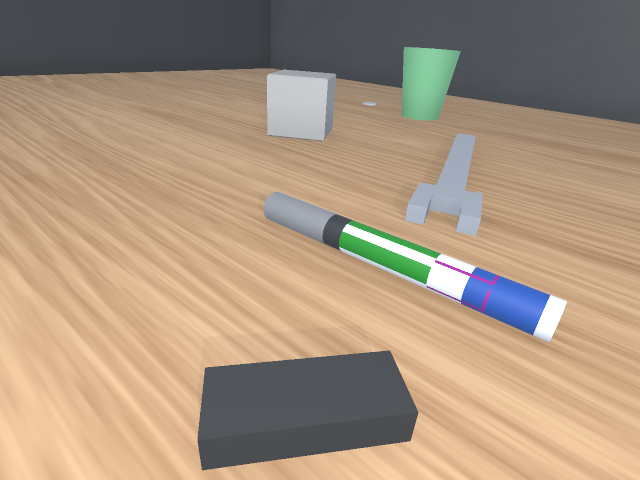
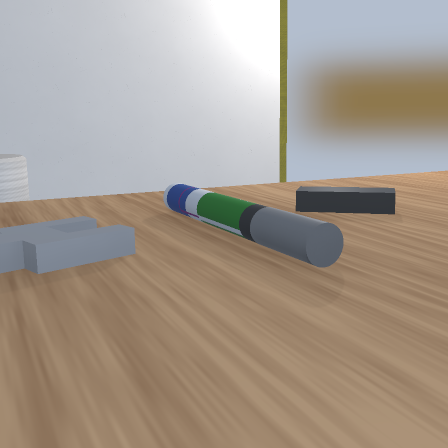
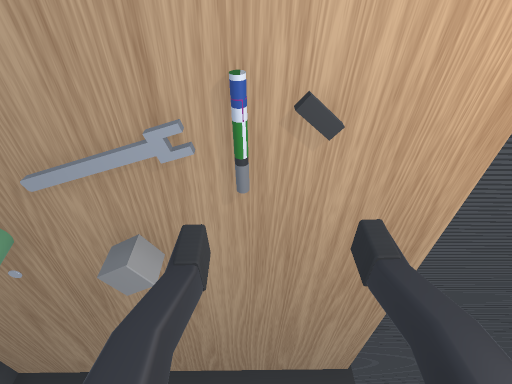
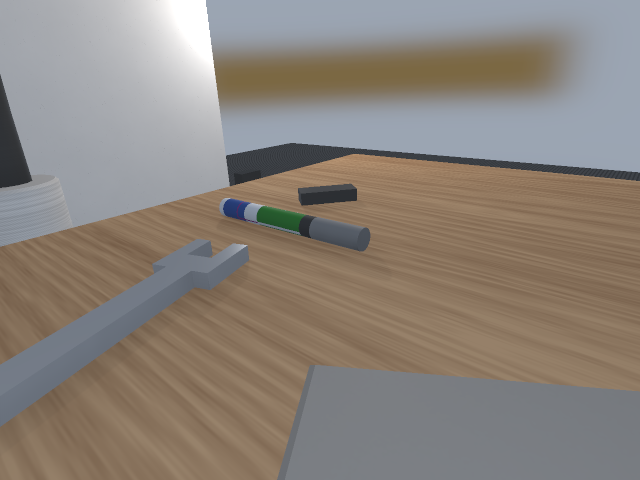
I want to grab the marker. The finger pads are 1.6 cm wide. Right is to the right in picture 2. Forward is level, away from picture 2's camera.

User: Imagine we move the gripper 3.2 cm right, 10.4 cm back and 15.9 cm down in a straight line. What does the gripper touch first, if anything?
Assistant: Nothing
